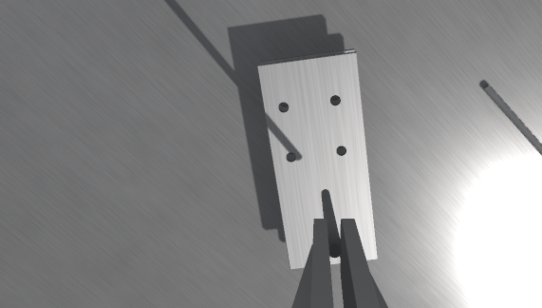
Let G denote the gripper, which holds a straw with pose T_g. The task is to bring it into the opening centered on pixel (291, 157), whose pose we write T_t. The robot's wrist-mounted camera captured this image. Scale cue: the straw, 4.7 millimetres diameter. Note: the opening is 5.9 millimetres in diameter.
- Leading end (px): (325, 193)
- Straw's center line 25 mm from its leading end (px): (326, 199)
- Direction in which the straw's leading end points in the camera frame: [0.01, -0.12, 0.99]
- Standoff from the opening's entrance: 23.5 mm
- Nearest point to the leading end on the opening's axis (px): (289, 169)
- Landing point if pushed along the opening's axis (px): (324, 179)
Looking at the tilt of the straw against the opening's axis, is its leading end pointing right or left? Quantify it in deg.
0°
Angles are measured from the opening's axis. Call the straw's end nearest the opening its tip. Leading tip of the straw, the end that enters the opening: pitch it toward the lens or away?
Toward the lens
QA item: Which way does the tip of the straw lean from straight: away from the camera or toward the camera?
The tip leans 13° away from the camera.
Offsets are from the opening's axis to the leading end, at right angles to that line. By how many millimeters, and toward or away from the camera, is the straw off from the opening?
13.1 mm away from the camera.
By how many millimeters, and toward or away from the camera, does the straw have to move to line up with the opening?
13.1 mm toward the camera.
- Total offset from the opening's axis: 24.0 mm
